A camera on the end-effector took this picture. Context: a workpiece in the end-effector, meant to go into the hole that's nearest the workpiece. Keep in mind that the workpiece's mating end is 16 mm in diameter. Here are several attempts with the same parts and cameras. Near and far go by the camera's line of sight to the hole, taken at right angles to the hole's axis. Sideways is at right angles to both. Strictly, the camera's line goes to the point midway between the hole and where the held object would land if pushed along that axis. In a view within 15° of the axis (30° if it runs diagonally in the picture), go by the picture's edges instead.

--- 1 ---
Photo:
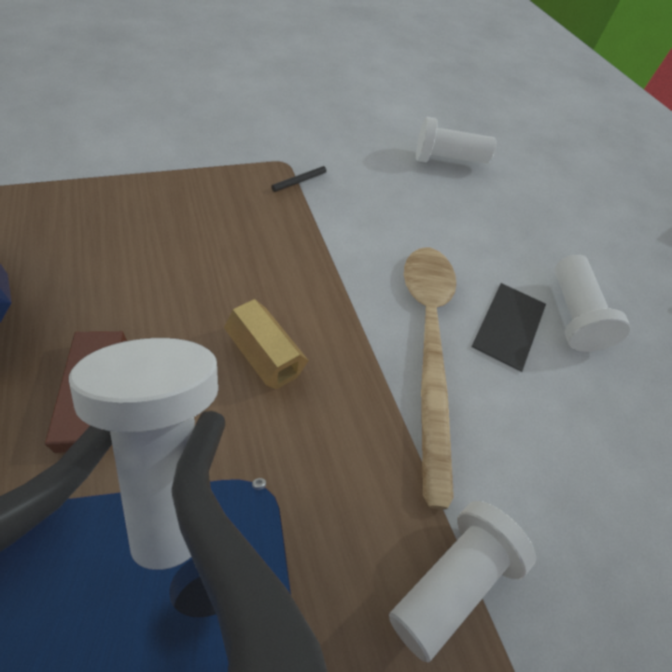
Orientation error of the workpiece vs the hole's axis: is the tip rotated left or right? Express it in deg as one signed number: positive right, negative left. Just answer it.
-2
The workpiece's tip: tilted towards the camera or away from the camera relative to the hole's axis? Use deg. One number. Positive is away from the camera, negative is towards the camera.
4

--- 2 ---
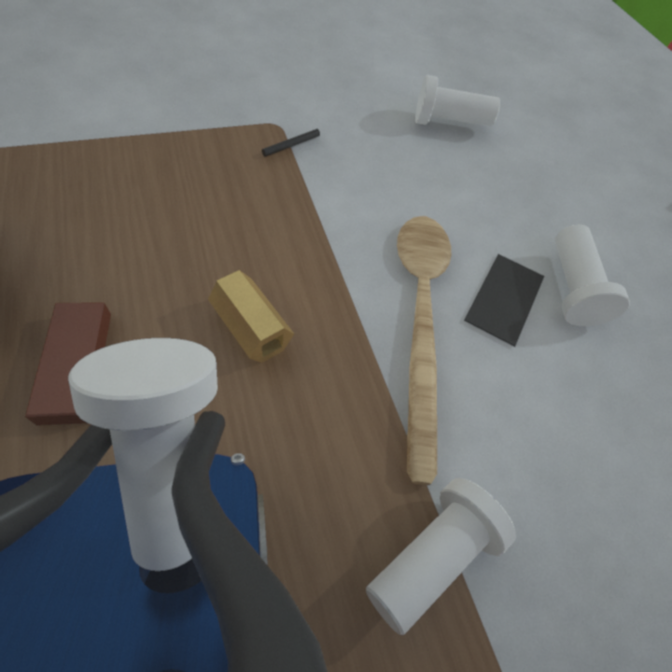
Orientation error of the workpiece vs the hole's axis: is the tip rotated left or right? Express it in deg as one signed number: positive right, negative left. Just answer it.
-3
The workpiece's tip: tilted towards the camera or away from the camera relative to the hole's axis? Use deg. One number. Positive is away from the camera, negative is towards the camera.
-1
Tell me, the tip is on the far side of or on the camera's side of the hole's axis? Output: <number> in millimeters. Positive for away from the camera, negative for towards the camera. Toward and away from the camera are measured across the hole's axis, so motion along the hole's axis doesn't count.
-1.9

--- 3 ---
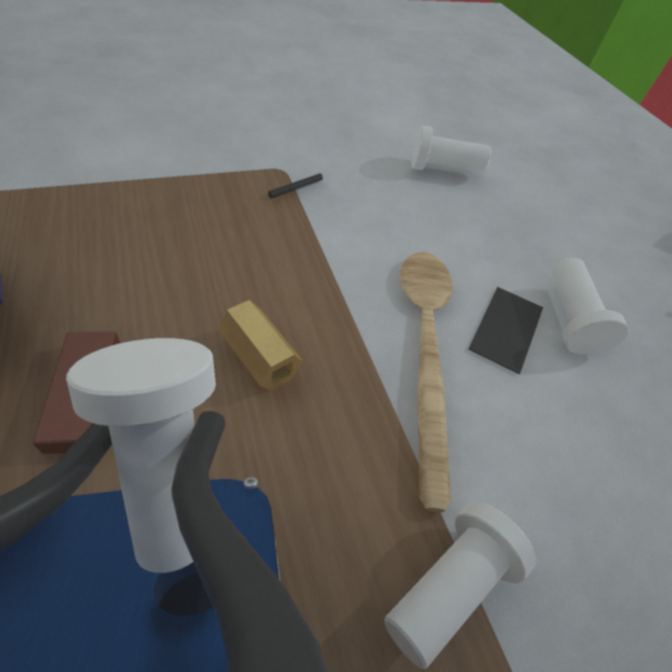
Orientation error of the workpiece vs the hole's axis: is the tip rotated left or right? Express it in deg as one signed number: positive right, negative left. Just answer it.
1
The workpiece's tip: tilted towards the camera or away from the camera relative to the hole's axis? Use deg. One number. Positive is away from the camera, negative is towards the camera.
2
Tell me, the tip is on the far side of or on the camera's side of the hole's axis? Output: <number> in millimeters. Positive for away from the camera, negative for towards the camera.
2.4

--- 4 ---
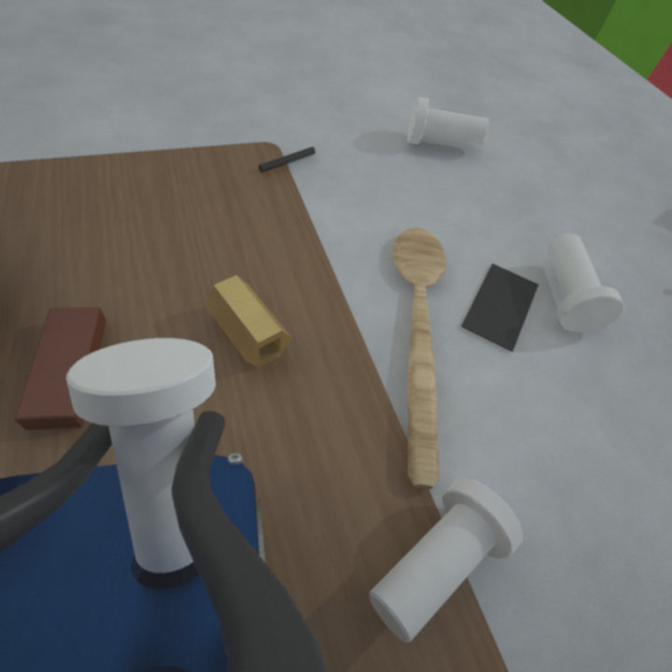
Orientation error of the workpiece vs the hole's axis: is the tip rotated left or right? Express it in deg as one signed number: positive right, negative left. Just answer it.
0
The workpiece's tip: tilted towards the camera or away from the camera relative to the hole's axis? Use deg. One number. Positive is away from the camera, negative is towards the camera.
0
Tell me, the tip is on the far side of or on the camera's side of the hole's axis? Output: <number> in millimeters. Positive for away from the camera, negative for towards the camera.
0.0
